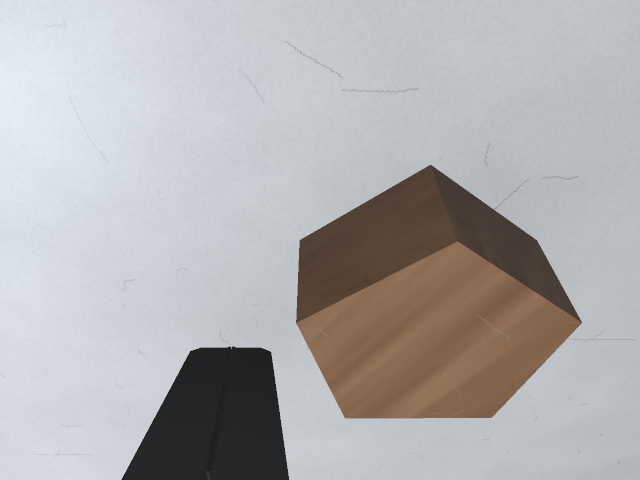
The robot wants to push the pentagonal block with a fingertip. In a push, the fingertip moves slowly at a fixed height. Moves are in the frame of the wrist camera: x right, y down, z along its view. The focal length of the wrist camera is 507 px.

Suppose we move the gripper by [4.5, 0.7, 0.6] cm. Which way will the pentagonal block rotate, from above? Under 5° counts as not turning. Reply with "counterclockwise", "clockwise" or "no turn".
counterclockwise

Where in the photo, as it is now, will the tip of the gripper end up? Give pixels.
[435, 377]

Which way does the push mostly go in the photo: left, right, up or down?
right

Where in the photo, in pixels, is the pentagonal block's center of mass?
[422, 307]

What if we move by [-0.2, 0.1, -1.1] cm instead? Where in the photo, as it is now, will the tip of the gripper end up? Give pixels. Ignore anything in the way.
[212, 370]
